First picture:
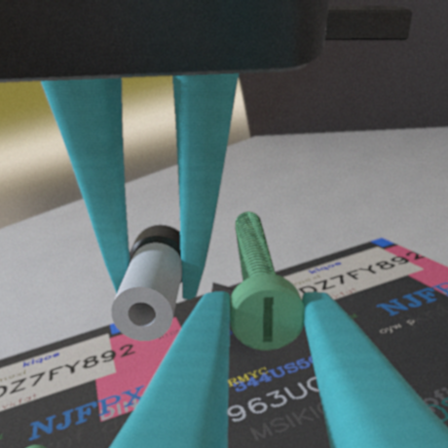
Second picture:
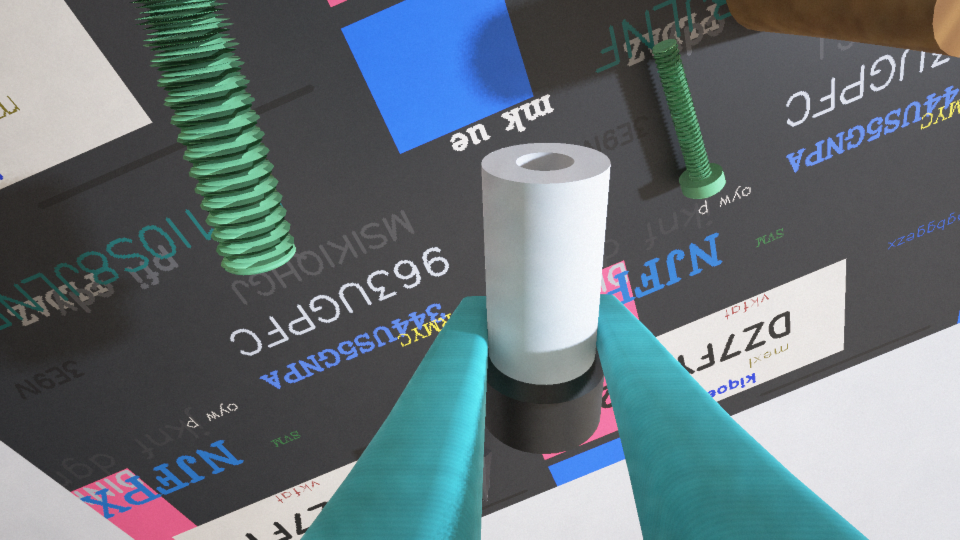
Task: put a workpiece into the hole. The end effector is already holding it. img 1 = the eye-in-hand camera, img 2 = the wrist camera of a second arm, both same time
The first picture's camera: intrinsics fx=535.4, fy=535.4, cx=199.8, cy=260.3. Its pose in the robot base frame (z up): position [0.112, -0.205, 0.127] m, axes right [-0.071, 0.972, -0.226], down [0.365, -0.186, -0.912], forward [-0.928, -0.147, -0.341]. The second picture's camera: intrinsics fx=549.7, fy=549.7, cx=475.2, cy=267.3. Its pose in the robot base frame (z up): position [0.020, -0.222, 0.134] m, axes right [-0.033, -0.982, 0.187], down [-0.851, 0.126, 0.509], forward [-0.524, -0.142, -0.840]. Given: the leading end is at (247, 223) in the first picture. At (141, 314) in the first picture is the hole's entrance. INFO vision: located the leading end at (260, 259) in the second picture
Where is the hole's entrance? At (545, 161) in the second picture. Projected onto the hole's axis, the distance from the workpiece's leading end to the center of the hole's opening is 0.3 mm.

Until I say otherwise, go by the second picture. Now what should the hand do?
Swing the workpiece's back end 3° to the right, pivoting on its leading end. Shift the workpiece 28.3 mm to the right and 20.2 mm further from the camera. Then guide it straight in.
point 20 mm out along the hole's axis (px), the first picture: (126, 361)
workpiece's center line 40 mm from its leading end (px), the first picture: (266, 312)
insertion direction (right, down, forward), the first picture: [0.06, -0.41, 0.91]
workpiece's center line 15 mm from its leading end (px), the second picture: (200, 68)
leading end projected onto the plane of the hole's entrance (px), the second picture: (261, 262)
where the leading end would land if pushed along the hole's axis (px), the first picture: (247, 222)
